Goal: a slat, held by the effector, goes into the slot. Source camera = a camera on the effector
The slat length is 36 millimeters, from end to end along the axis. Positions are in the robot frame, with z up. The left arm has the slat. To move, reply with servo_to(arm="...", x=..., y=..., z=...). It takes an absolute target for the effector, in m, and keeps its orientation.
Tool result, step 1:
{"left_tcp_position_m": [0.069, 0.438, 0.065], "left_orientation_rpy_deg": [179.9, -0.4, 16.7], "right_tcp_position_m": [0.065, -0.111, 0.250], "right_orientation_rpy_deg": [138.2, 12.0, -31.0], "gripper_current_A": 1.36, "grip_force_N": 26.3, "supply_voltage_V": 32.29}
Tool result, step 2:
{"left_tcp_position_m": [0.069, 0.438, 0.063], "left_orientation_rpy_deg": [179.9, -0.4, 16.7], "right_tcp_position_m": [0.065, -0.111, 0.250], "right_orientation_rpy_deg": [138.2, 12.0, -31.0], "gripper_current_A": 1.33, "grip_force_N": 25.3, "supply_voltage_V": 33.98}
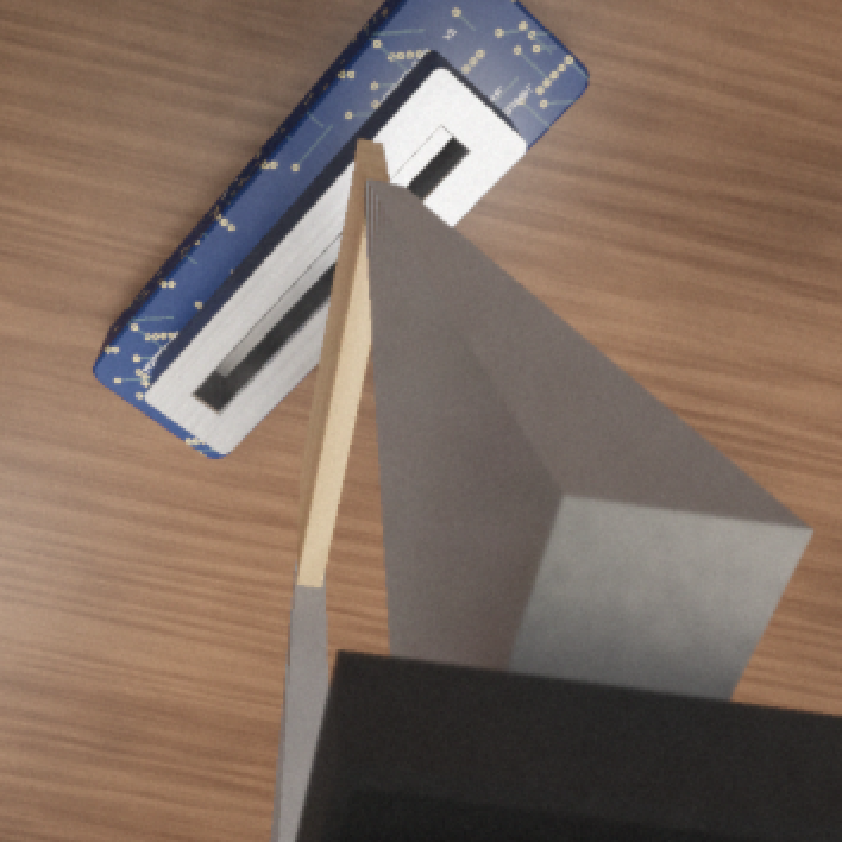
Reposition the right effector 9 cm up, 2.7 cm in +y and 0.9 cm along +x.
servo_to(arm="right", x=0.074, y=-0.084, z=0.340)
